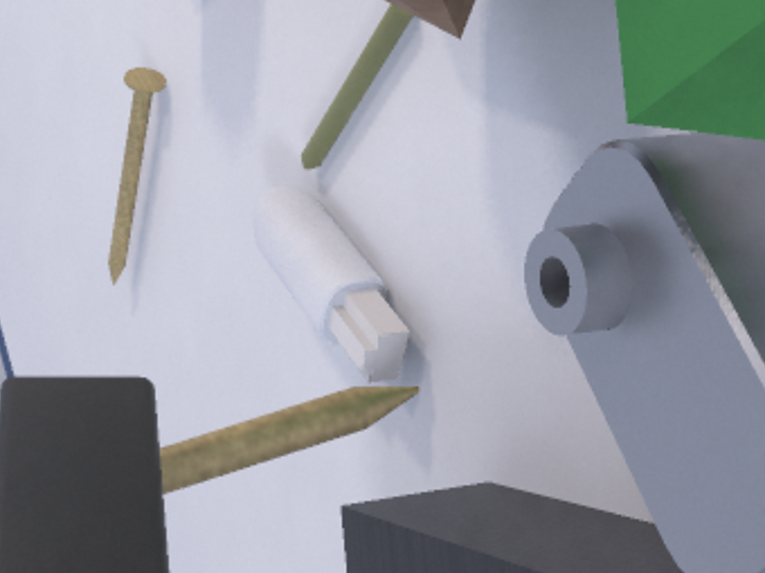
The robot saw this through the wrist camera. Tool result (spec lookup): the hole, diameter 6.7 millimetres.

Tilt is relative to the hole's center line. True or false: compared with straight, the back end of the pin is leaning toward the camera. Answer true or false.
false
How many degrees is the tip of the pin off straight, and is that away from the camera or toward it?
7.5°, toward the camera
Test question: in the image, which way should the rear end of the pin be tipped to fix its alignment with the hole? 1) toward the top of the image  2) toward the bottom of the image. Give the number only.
1
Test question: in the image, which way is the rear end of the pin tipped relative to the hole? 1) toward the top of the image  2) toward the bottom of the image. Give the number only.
2
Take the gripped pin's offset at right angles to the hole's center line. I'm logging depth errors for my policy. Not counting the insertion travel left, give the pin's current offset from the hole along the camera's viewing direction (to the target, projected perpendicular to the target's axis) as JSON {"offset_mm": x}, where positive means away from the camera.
{"offset_mm": -8.6}
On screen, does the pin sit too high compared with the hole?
No
